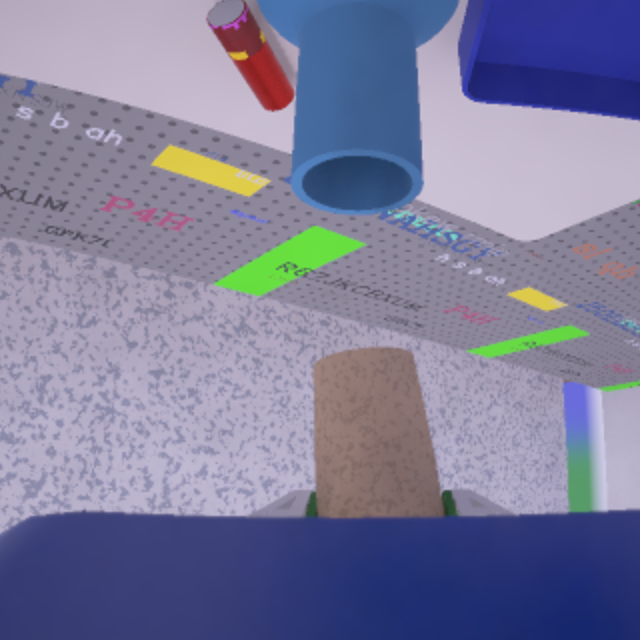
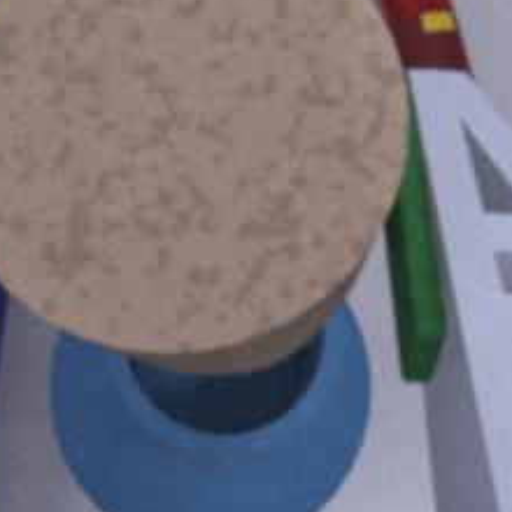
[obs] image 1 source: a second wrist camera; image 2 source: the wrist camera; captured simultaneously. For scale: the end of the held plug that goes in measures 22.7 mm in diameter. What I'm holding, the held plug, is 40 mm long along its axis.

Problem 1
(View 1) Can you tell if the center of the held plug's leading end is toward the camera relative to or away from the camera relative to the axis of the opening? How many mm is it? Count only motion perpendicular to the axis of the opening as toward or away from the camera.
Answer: Away, 1.0 mm
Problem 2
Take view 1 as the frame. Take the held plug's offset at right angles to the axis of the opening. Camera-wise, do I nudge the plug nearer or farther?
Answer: nearer
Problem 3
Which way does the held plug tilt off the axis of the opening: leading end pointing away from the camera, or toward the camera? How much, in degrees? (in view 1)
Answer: Away, 1 degree
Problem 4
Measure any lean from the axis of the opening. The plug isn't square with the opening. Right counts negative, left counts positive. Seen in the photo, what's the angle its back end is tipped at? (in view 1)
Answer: -6°
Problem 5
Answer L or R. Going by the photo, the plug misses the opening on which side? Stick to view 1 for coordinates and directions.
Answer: R
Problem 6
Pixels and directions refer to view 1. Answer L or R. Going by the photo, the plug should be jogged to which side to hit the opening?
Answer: L
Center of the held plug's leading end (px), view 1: [363, 362]
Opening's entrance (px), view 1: [357, 185]
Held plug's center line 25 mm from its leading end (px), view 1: [378, 492]
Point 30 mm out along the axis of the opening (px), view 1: [357, 319]
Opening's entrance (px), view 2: [224, 330]
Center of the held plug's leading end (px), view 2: [227, 256]
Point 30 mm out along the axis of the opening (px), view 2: [236, 285]
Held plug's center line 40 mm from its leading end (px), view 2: [173, 115]
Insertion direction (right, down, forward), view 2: [-0.04, 0.35, 0.93]
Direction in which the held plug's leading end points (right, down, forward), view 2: [0.07, 0.34, 0.94]
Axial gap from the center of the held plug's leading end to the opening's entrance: 38.2 mm
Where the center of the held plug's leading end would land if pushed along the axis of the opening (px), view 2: [214, 320]
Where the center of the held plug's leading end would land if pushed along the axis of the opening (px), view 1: [363, 187]
